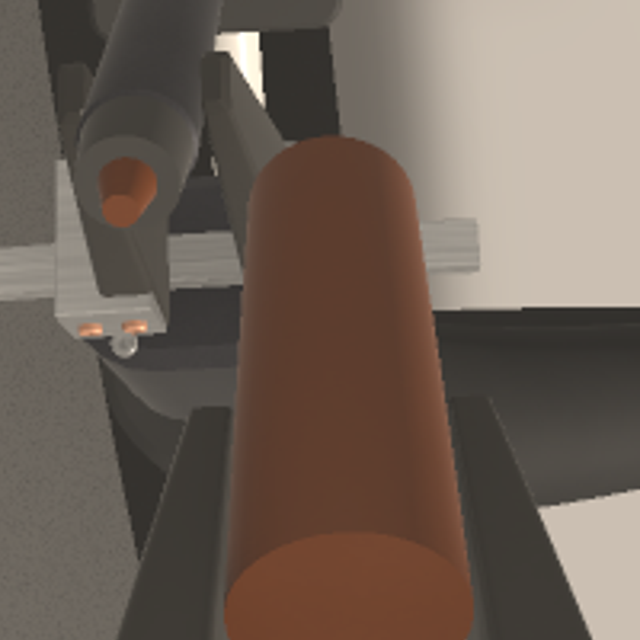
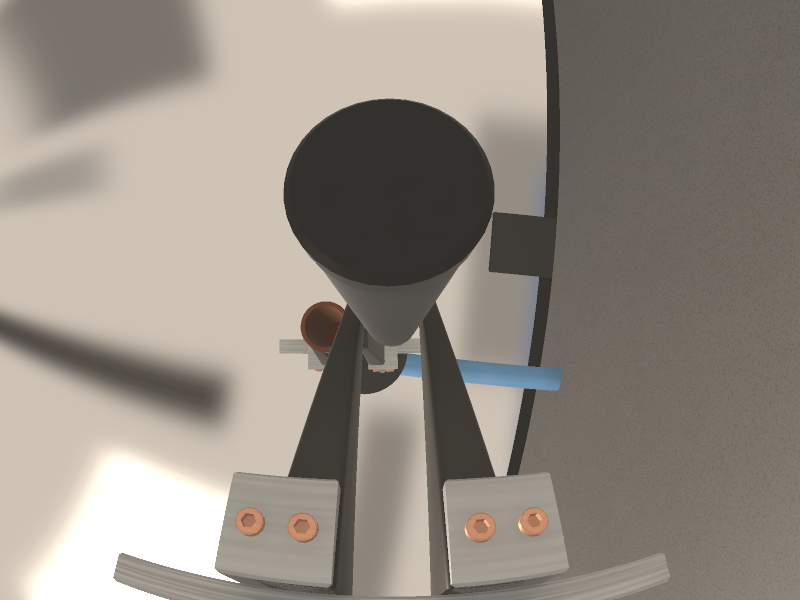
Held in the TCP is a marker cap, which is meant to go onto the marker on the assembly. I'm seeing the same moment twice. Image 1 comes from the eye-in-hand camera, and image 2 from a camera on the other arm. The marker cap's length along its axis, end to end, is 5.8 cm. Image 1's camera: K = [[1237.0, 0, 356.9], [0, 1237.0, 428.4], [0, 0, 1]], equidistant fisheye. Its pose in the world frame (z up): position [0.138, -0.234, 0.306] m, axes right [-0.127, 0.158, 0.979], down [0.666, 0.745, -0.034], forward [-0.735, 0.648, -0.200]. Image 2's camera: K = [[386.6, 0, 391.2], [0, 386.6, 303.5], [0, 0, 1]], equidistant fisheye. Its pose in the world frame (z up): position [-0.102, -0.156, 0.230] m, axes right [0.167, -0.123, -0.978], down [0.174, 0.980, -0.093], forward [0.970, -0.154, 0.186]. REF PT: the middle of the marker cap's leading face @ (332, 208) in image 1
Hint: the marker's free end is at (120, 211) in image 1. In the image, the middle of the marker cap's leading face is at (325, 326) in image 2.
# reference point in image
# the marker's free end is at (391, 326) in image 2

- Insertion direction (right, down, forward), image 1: [-0.04, -0.65, 0.76]
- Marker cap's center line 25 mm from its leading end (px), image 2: (335, 332)
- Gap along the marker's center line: 2.7 mm
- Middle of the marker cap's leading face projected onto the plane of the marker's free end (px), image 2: (323, 325)
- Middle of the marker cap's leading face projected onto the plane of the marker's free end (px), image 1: (331, 196)
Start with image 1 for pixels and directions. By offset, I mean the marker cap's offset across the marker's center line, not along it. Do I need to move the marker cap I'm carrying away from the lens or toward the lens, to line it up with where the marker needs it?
I need to move it away from the lens.
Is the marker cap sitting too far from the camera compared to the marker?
No
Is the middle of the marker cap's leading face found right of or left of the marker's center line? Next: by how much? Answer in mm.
Right, 23.0 mm
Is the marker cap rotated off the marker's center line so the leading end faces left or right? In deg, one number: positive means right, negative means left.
0
